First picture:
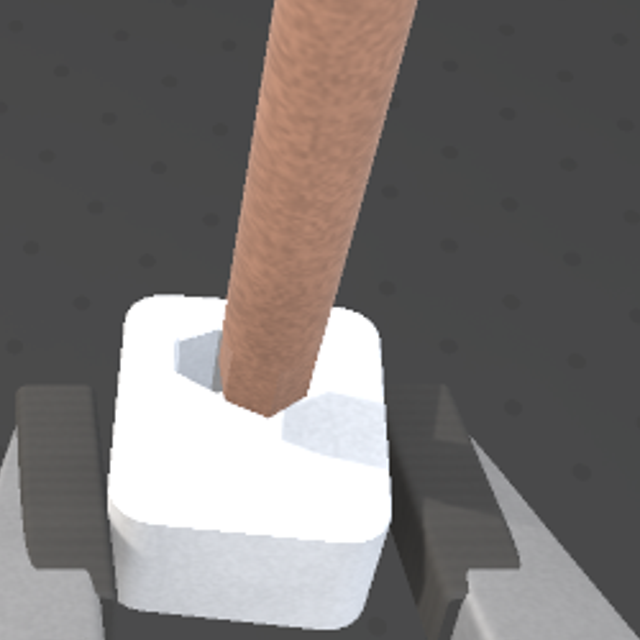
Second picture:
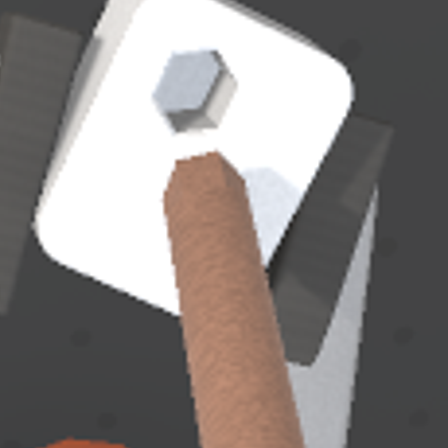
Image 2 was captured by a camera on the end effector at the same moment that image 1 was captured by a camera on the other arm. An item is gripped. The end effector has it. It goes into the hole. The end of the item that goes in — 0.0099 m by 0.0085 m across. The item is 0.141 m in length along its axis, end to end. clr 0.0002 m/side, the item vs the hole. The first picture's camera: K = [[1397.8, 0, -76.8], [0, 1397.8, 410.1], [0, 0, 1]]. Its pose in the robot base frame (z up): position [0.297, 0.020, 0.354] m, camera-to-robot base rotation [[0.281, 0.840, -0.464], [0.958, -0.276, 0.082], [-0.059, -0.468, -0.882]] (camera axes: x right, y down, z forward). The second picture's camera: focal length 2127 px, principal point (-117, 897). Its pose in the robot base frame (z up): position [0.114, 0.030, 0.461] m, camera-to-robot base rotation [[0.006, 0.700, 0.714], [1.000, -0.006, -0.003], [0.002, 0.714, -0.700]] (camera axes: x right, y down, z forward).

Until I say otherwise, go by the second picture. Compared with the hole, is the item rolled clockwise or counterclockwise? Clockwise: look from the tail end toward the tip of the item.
counterclockwise

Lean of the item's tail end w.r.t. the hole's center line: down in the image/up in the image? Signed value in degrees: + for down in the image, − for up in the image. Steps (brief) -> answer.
Tip at (202, 186)
50 mm back along its center line: (244, 402)
If it were straight, that would be at (303, 309)
The difference has a component of 95.7 px down in the image
At about 9.85 px/mm, that's 95.7 / 9.85 = 9.7 mm
Its tail end leans asin(9.7 / 50) = 11° that way, so its tip points up in the image
=> 11

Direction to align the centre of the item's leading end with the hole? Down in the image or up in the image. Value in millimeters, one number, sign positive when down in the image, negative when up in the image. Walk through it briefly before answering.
Tip at (202, 186), hole at (197, 92)
Gap along the axis ≈ 5.6 mm
Pushed straight in, it lands at (193, 175)
Its miss has a component of 83.1 px down in the image
Scale that way ≈ 8.68 px/mm
Offset = 83.1 / 8.68 = 9.6 mm
=> -9.6

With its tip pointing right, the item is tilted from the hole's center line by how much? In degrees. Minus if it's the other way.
6
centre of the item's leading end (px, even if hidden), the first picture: (261, 380)
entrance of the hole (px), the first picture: (219, 356)
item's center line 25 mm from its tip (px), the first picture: (292, 238)
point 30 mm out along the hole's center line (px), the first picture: (250, 140)
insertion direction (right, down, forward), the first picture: [0.05, 0.67, 0.74]
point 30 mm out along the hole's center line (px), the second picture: (253, 150)
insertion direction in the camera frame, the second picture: [-0.07, -0.53, 0.85]
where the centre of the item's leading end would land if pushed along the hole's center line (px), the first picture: (255, 416)
